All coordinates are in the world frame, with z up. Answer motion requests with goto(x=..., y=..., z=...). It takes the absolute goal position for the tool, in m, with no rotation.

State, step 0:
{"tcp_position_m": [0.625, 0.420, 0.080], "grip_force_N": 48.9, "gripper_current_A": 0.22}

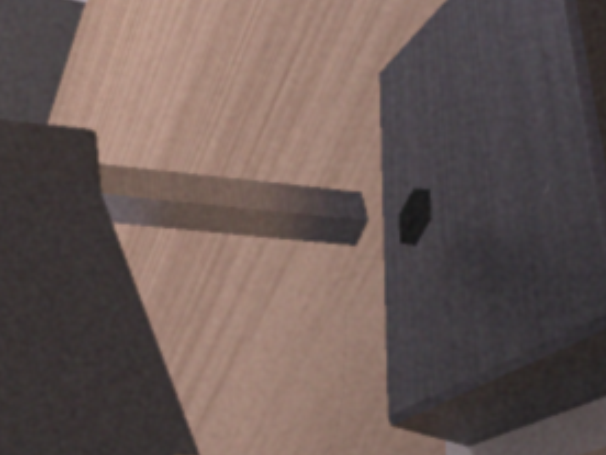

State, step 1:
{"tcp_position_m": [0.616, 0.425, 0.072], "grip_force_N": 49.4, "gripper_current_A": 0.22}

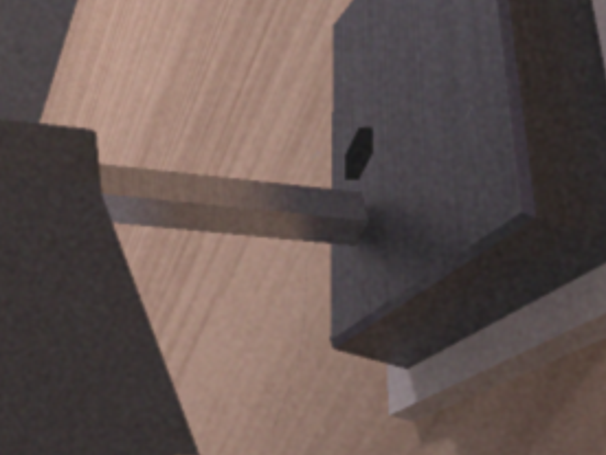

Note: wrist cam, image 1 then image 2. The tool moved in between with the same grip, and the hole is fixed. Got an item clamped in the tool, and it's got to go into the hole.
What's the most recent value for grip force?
49.4 N
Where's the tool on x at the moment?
0.616
